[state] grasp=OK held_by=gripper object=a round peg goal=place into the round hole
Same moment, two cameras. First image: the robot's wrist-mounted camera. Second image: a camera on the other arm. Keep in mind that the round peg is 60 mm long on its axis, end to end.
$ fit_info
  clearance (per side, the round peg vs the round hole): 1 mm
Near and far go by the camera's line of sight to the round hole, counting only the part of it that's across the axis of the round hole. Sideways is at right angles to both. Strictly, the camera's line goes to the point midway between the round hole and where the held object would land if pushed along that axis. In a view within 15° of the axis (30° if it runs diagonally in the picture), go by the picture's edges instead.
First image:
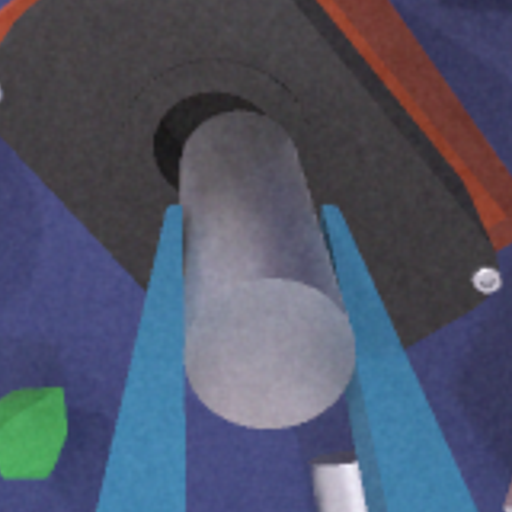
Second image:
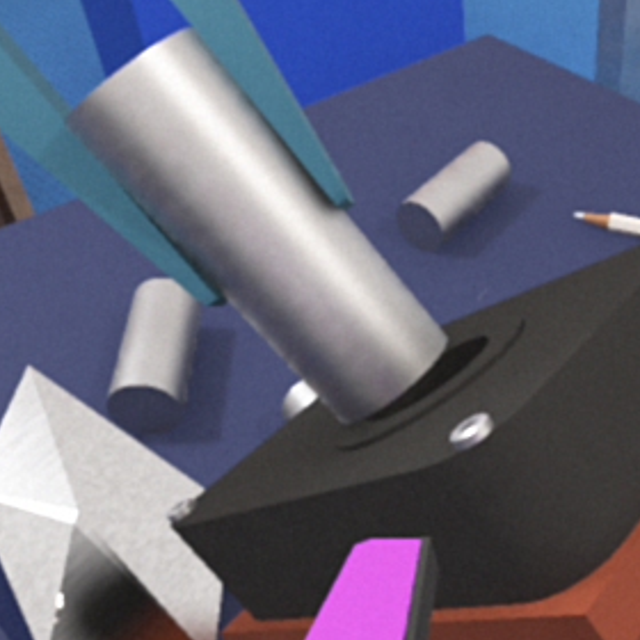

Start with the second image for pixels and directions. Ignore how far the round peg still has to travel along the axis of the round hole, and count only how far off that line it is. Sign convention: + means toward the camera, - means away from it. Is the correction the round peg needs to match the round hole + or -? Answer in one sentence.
The correction is +.
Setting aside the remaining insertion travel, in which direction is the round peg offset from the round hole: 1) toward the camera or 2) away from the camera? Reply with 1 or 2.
2
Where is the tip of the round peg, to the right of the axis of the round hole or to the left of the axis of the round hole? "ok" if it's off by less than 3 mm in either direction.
left
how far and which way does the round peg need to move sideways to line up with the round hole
4.9 mm right
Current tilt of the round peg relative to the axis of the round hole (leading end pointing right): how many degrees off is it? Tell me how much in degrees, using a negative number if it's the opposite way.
+5
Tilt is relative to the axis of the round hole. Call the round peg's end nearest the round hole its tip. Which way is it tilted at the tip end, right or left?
right
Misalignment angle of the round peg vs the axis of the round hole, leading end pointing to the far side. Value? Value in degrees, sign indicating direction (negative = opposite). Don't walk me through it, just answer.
+4
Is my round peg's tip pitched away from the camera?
Yes.
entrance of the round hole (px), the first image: [215, 148]
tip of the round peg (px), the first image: [239, 165]
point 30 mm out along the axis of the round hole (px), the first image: [209, 231]
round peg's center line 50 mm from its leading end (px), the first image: [262, 310]
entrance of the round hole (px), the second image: [427, 377]
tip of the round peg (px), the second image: [393, 377]
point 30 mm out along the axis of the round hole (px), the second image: [322, 231]
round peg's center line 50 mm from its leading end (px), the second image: [181, 135]
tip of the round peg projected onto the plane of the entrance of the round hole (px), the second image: [403, 391]
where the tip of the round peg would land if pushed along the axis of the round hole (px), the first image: [239, 158]
